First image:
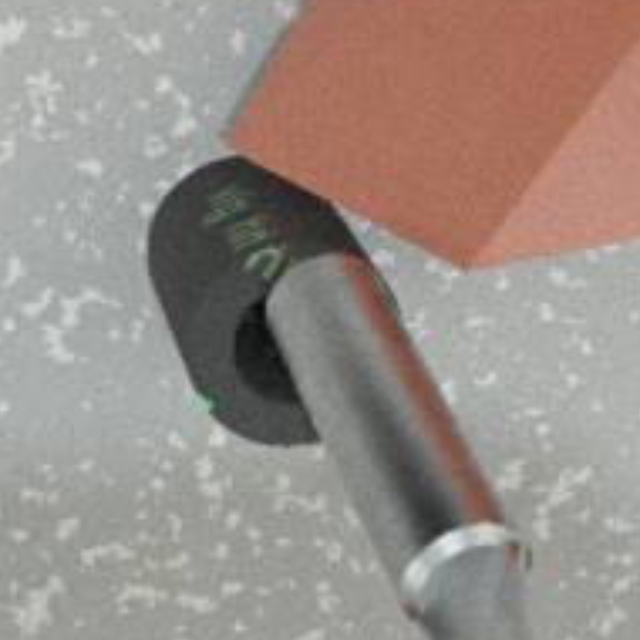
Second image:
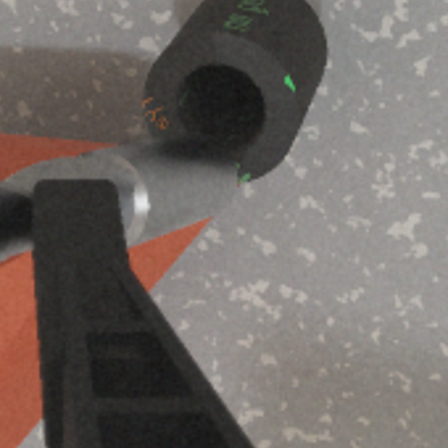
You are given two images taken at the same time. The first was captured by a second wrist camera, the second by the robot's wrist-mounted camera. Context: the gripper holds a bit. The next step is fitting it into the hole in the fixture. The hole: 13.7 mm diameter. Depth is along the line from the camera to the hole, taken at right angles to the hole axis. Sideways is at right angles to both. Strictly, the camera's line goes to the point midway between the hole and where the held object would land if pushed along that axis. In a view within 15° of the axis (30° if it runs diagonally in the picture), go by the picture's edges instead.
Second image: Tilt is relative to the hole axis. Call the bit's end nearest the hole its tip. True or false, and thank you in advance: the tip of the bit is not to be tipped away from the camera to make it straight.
True
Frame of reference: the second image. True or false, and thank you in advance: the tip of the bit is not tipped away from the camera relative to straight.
False
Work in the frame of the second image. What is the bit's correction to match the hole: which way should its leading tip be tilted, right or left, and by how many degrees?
Left, 11 degrees
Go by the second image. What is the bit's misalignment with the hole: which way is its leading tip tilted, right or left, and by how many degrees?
Right, 11 degrees
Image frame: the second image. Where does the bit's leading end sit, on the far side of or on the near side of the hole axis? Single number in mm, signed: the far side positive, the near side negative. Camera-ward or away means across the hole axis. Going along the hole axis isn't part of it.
+8.0
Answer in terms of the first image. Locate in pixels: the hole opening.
(297, 346)
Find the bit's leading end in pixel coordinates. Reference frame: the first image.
(321, 297)
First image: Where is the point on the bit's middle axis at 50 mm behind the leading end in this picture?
(485, 615)
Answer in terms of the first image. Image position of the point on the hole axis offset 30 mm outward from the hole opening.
(356, 457)
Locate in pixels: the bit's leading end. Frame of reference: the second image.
(198, 174)
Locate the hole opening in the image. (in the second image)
(219, 108)
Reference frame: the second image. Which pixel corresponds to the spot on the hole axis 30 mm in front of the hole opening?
(177, 178)
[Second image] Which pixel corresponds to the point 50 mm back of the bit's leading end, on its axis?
(86, 206)
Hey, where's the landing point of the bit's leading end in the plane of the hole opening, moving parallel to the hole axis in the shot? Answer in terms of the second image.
(207, 158)
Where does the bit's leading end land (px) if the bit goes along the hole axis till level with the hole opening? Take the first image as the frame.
(307, 275)
